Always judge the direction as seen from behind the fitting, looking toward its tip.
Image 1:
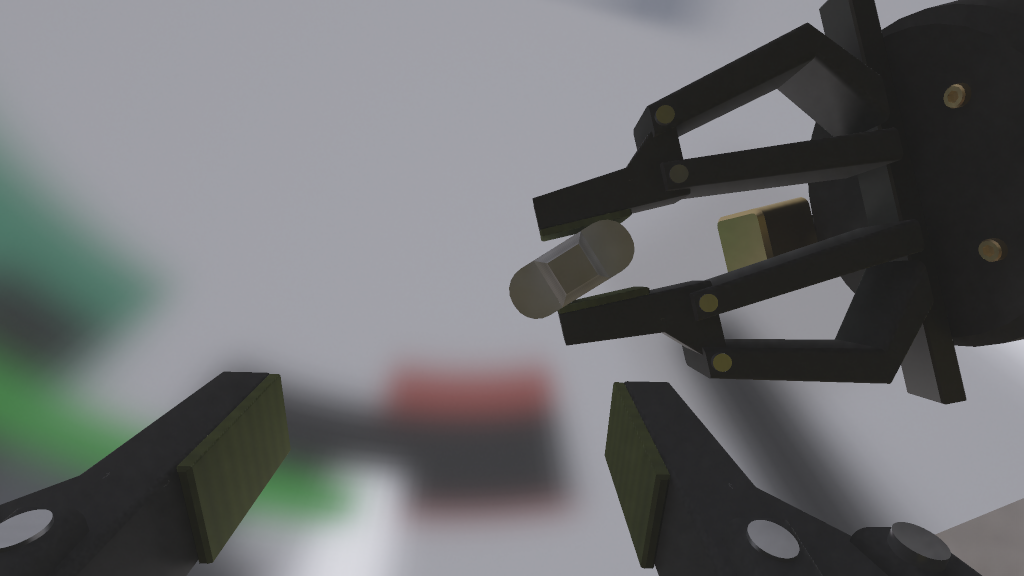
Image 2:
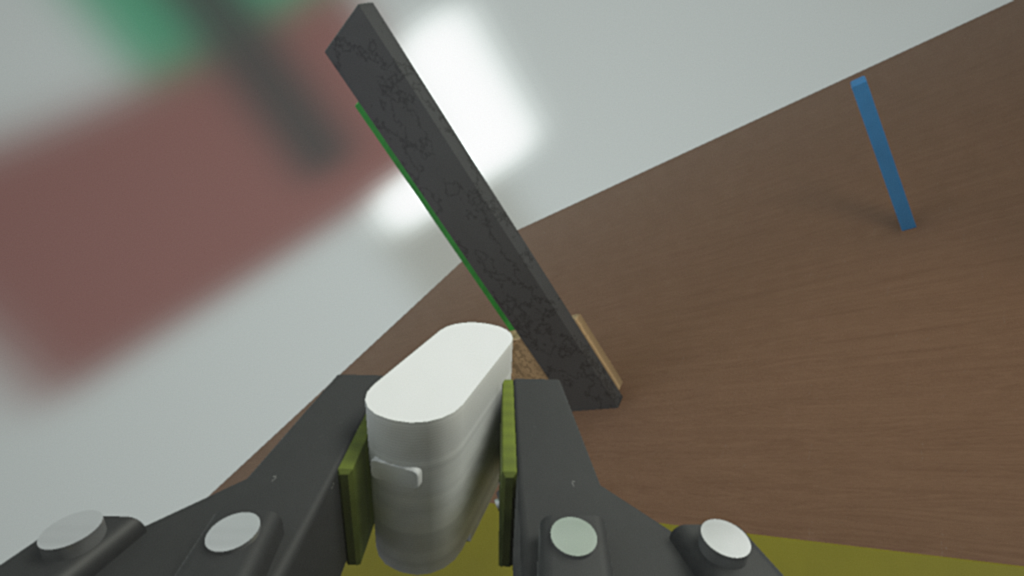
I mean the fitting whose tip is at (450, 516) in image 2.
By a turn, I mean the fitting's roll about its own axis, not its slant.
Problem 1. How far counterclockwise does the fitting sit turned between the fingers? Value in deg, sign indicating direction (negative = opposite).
-19
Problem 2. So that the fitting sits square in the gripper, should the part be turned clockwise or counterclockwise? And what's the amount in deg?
19° counterclockwise
